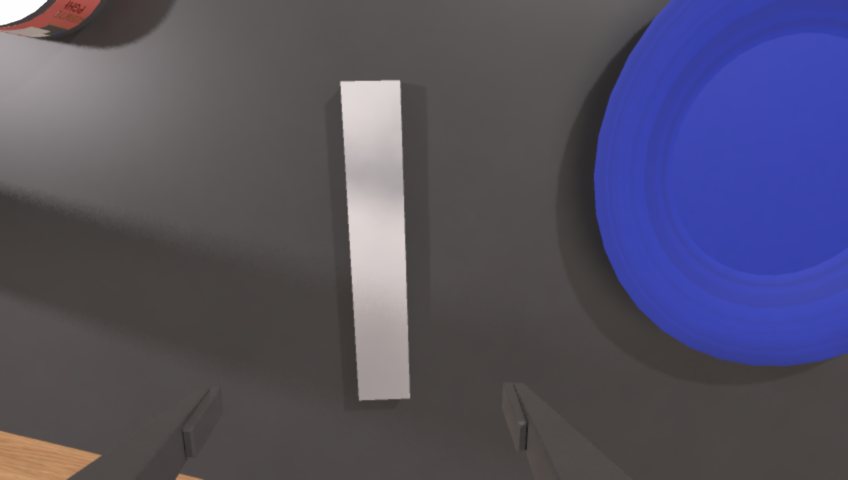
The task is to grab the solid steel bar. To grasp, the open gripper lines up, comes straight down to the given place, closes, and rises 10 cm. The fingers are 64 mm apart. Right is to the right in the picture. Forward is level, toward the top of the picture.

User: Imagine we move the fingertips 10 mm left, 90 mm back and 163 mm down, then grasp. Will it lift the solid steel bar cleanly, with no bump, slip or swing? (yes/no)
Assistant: no

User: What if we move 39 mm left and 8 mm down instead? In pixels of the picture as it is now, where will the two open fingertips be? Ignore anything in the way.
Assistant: [70, 384] and [337, 380]

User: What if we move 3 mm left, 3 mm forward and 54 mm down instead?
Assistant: [271, 302] and [464, 300]
